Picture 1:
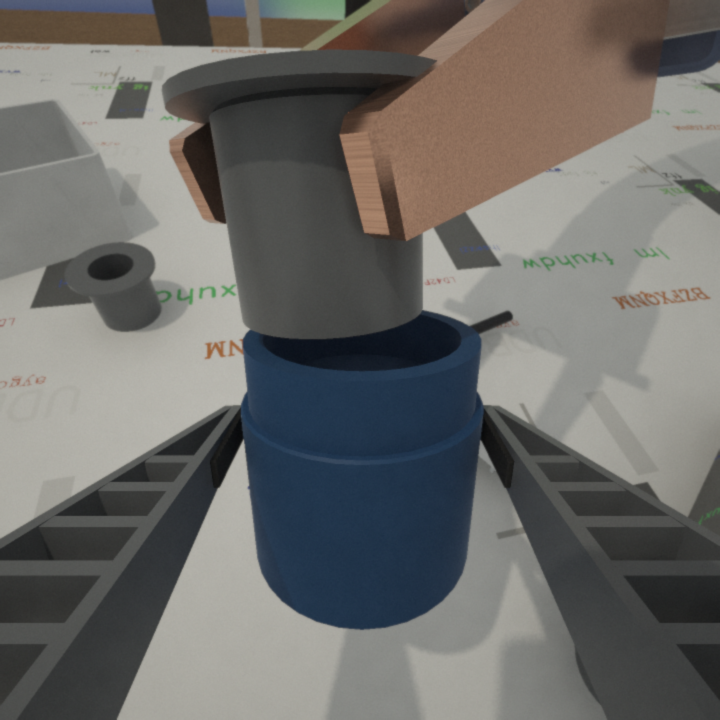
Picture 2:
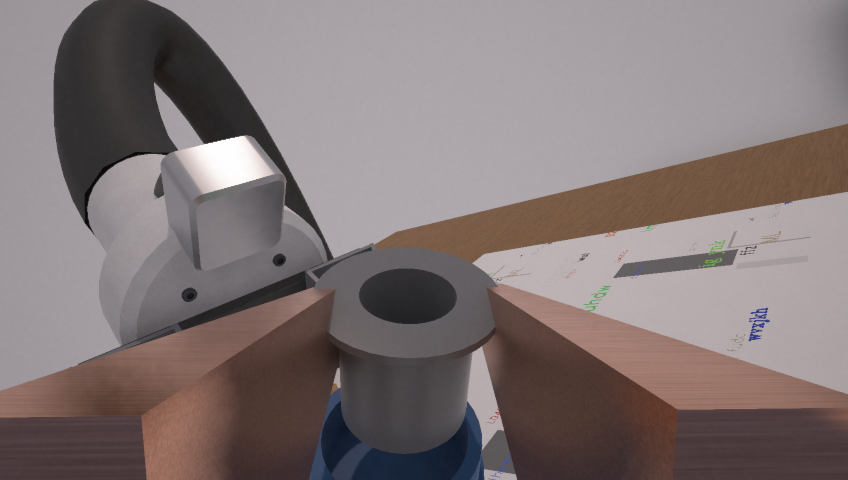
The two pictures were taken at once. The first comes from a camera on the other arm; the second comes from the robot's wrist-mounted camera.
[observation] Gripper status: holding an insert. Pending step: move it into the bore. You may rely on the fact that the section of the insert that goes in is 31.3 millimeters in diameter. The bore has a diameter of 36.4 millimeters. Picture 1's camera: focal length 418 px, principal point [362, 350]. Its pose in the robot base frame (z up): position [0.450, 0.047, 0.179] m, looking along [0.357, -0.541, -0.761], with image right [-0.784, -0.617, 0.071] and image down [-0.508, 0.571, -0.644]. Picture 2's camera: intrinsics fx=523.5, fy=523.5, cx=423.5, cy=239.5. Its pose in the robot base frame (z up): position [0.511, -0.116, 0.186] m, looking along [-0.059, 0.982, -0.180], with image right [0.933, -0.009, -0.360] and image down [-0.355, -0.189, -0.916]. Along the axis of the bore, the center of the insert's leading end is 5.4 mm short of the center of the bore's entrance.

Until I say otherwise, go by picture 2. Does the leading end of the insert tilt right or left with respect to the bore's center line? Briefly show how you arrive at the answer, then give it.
Leading end at [404, 402]
30 mm back along its center line: [407, 304]
If it were straight, that would be at [404, 308]
The difference has a component of 3.8 px right
At about 4.48 px/mm, that's 3.8 / 4.48 = 0.8 mm
Its tail end leans asin(0.8 / 30) = 2° that way, so its leading end points left
=> left

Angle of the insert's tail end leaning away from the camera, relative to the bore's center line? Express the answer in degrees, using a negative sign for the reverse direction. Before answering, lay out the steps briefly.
If it were straight, the insert would be seen about 42° from end-on
It's seen about 44° from end-on
Its tail end leans 44 - 42 = 2° away from the camera, so its leading end points towards the camera
=> 2

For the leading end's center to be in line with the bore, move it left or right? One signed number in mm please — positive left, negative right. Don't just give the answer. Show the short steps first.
Leading end at [404, 402], bore at [395, 433]
Gap along the axis ≈ 5.4 mm
Pushed straight in, it lands at [403, 416]
Its miss has a component of 9.0 px right
Scale that way ≈ 3.96 px/mm
Offset = 9.0 / 3.96 = 2.3 mm
=> 2.3

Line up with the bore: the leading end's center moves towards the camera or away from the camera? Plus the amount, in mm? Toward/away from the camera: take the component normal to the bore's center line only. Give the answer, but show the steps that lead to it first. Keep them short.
Picture 2: leading end at [404, 402], bore at [395, 433]
Picture 1: leading end at [333, 308], bore at [362, 332]
Let g be the gap along the axis, d the offset away from picture 2's camera, and s the offset to the right in picture 2
s ≈ 2.3 mm
In picture 2 it looks 7.4 mm out along the axis: 0.62 g + 0.78 d - 0.01 s = 7.4
In picture 1 it looks 4.3 mm out along the axis: 0.95 g - 0.24 d + 0.19 s = 4.3
Solving: g = 5.4 mm, d = 5.2 mm
=> towards, 5.2 mm

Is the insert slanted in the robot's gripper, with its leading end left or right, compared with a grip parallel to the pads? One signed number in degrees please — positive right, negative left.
-2
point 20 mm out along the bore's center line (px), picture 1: [362, 220]
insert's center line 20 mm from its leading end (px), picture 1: [323, 186]
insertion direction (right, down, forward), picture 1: [0.00, 0.94, 0.35]
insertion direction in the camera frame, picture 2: [-0.02, 0.85, 0.52]
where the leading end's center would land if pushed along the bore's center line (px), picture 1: [334, 337]
